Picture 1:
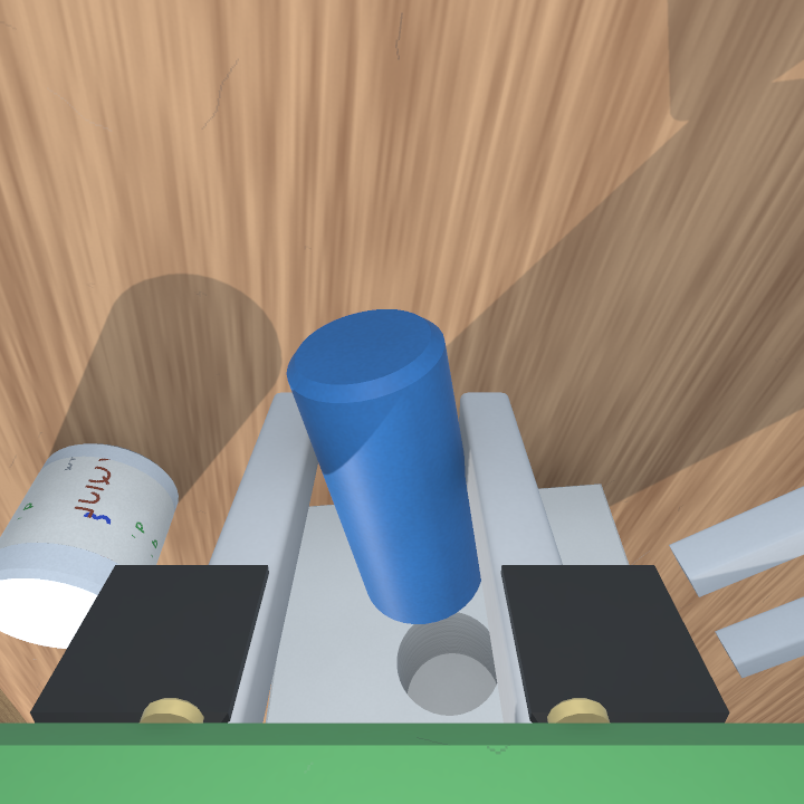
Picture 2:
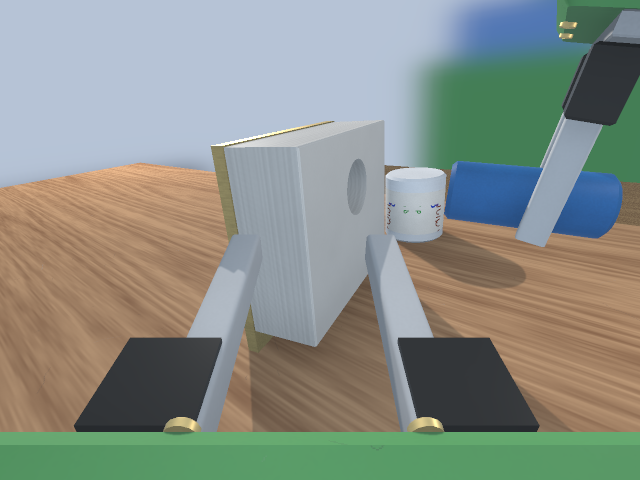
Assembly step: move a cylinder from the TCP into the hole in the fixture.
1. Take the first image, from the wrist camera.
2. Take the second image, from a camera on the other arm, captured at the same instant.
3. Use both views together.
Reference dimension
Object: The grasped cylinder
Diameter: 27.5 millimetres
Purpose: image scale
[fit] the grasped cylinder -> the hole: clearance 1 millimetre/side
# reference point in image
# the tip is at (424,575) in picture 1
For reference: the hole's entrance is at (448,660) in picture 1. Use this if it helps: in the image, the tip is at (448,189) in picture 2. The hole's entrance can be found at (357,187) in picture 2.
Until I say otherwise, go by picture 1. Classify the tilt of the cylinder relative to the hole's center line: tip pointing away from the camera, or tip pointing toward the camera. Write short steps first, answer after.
If it were straight, the cylinder would be seen about 32° from end-on
It's seen about 37° from end-on
Its tail end leans 37 - 32 = 5° away from the camera, so its tip points toward the camera
=> Toward
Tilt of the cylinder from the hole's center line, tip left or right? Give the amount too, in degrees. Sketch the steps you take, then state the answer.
Tip at (424,575)
50 mm back along its center line: (379,407)
If it were straight, that would be at (401,421)
The difference has a component of 20.7 px left
At about 5.59 px/mm, that's 20.7 / 5.59 = 3.7 mm
Its tail end leans asin(3.7 / 50) = 4° that way, so its tip points right
=> Right, 4°
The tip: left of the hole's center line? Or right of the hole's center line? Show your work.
Tip at (424,575), hole at (448,660)
Gap along the axis ≈ 44.9 mm
Pushed straight in, it lands at (437,660)
Its miss has a component of 10.6 px left
Scale that way ≈ 3.52 px/mm
Offset = 10.6 / 3.52 = 3.0 mm
=> Left
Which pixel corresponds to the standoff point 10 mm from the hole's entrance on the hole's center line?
(446,643)
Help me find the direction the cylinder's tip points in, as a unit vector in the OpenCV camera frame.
[0.19, 0.79, 0.58]
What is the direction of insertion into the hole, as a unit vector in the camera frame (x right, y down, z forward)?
[0.11, 0.74, 0.66]
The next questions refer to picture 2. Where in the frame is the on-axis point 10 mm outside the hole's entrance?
(375,188)
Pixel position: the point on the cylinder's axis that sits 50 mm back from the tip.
(569,203)
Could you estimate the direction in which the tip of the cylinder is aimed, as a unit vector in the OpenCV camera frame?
[-0.93, -0.16, 0.32]
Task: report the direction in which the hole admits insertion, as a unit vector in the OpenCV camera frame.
[-0.90, -0.11, 0.43]
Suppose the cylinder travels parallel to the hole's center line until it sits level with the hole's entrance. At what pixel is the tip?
(359,185)
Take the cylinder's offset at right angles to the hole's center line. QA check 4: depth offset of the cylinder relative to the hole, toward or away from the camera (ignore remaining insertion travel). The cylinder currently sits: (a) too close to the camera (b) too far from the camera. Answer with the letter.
b
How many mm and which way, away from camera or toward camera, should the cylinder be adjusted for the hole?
2.9 mm toward the camera.
